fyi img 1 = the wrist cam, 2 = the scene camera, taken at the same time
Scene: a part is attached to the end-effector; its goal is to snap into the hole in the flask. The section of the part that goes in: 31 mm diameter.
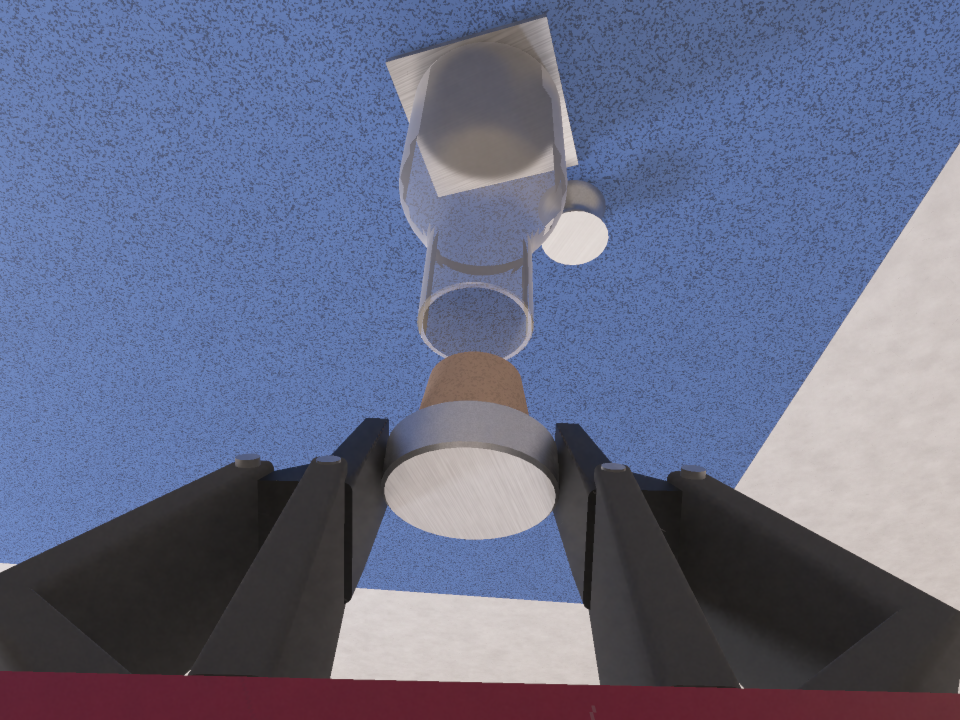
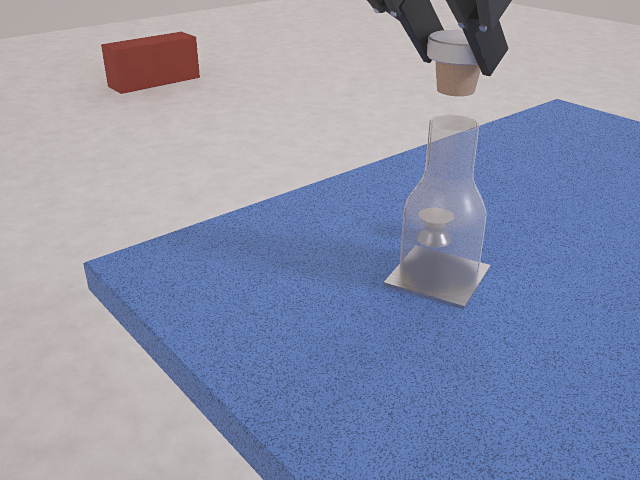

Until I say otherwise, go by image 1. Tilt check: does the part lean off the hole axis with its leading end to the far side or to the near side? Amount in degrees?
0°
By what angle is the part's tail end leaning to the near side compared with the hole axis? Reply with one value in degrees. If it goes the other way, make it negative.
0
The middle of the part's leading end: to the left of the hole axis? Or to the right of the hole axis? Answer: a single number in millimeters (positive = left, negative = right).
-0.9
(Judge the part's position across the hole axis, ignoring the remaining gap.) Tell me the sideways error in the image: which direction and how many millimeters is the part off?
Right, 0.9 mm
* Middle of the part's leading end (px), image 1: [475, 383]
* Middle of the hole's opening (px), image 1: [475, 327]
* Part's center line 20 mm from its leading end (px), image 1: [472, 441]
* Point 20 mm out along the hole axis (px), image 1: [472, 376]
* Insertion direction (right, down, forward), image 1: [0.03, -0.73, 0.68]
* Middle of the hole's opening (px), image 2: [454, 122]
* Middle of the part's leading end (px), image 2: [455, 90]
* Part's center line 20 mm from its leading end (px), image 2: [458, 61]
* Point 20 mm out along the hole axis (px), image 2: [457, 95]
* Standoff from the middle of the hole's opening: 23.1 mm
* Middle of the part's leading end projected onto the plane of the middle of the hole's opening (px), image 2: [452, 122]
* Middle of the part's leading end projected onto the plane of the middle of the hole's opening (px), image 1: [478, 325]
